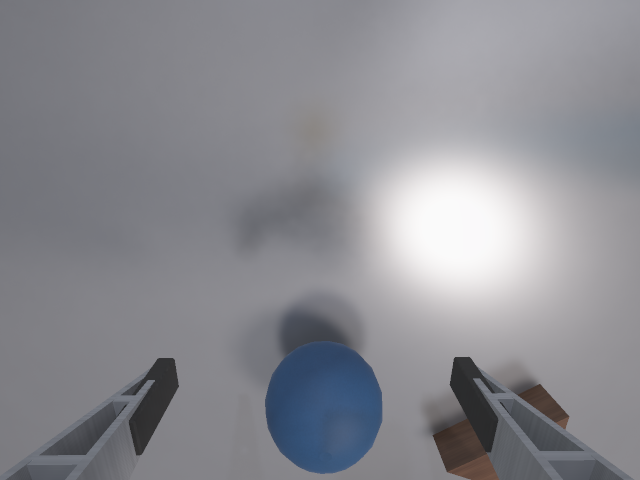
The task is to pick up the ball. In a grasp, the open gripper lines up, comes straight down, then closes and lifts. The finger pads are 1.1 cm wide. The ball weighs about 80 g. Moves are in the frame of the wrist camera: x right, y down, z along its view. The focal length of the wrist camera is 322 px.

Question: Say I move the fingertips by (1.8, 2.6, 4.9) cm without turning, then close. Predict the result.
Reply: It's held firmly, and lifts cleanly.

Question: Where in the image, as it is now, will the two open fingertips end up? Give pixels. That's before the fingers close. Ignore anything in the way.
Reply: (252, 384) and (447, 383)

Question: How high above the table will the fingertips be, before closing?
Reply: 3.3 cm

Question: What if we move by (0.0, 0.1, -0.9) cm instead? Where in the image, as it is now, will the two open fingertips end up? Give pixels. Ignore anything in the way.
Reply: (165, 385) and (462, 384)
